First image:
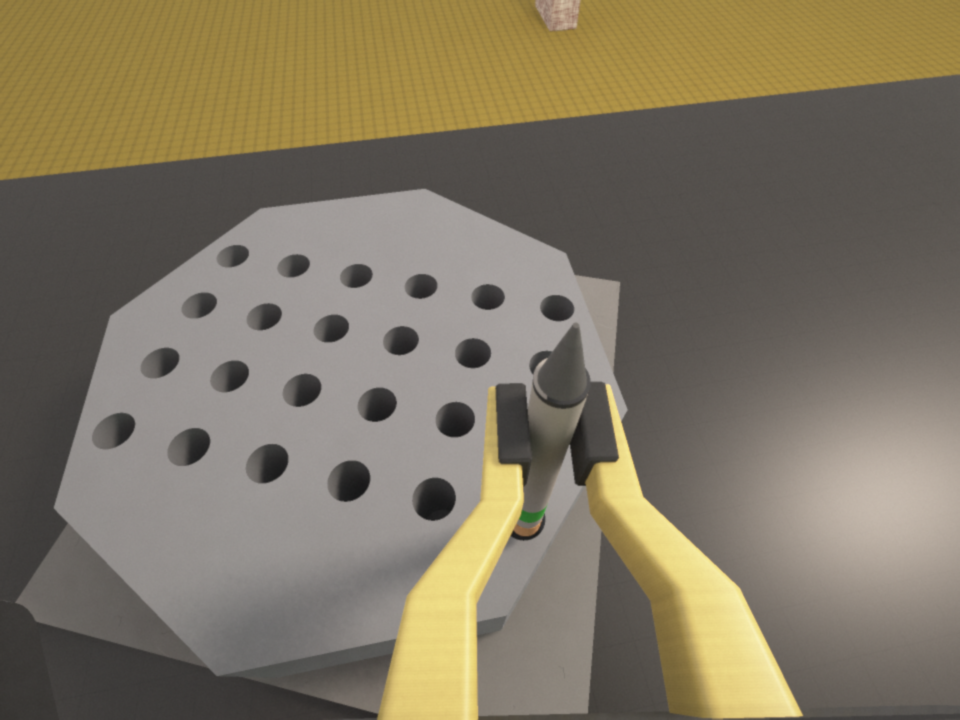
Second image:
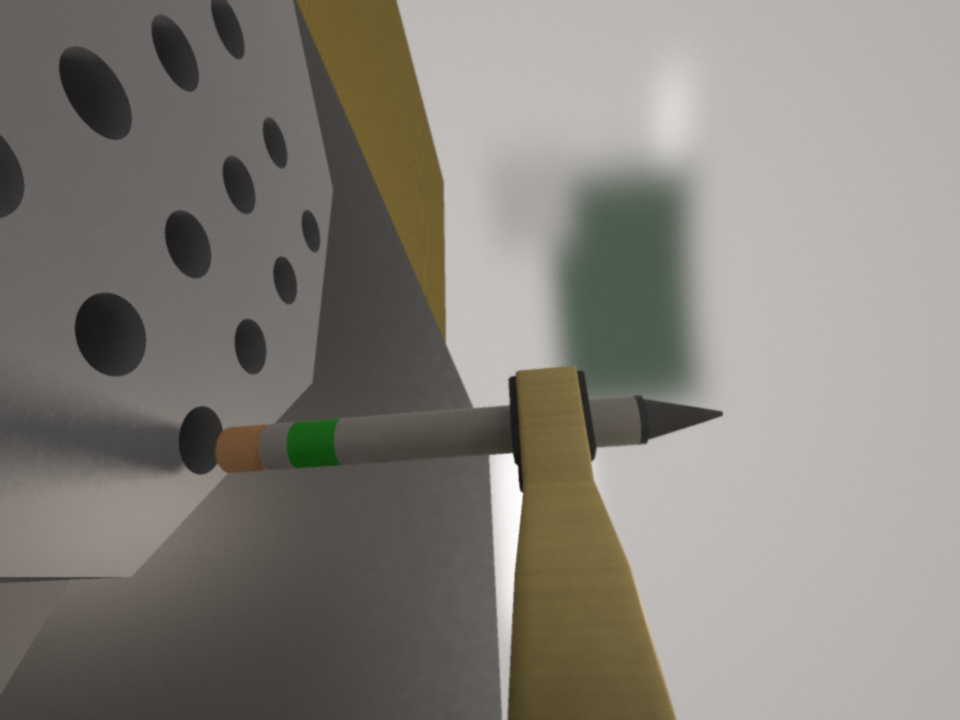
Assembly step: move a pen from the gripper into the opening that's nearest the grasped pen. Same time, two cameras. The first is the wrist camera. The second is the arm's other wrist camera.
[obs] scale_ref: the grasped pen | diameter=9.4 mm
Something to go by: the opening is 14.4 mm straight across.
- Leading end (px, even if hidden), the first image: [524, 521]
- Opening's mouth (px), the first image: [523, 517]
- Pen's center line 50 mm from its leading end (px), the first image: [540, 459]
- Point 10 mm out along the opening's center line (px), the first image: [525, 508]
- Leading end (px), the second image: [226, 450]
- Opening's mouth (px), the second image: [202, 440]
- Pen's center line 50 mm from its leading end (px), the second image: [464, 432]
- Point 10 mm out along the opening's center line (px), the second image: [247, 436]
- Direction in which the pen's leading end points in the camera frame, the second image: [-0.99, 0.09, 0.10]
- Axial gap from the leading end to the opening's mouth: 6.1 mm
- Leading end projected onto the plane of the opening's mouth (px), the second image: [198, 452]
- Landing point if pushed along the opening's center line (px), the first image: [523, 526]

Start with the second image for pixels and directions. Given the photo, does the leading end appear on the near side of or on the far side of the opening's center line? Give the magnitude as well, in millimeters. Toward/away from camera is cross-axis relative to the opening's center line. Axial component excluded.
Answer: Near side, 1.3 mm

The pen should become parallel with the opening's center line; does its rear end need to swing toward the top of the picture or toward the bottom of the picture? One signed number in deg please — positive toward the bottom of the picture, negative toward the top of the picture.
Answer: 0
